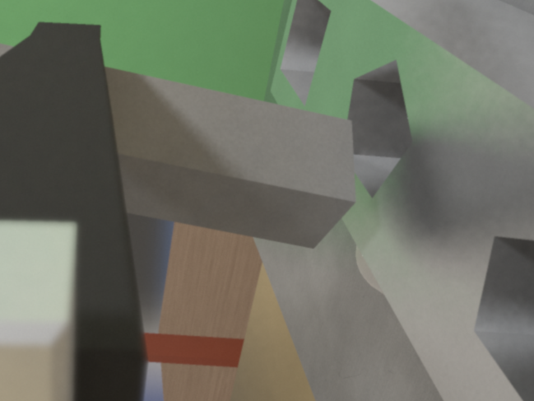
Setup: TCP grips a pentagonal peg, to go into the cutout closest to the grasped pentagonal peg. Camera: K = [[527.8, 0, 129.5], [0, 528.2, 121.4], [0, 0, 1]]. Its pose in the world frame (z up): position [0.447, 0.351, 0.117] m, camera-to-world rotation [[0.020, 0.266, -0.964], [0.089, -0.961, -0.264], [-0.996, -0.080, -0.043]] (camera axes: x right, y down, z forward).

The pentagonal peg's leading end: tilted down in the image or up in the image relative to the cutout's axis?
Down
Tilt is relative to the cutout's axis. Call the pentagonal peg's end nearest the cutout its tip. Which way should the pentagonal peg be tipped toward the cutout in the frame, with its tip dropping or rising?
rising
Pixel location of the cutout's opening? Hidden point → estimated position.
(372, 126)
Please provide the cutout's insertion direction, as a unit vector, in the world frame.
[0.00, 0.00, -1.00]
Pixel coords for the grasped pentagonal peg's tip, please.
(323, 179)
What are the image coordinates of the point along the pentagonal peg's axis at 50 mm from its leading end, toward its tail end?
(139, 141)
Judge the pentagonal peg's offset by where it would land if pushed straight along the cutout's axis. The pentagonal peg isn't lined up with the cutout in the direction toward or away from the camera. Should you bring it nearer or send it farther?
Nearer
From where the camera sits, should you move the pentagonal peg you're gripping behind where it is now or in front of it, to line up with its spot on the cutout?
In front
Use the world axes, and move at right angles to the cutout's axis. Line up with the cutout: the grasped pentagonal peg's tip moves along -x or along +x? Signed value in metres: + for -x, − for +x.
0.0029
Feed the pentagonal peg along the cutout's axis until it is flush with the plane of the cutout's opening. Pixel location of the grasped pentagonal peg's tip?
(366, 183)
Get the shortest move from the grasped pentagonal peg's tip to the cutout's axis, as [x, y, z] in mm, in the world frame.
[-2.9, 14.9, 0.0]
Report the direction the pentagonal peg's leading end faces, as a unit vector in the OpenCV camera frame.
[0.97, 0.20, 0.10]
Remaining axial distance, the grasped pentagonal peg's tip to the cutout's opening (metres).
0.0117 m
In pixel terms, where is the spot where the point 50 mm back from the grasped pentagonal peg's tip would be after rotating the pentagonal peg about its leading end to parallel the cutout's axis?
(135, 165)
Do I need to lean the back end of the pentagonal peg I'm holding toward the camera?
No.
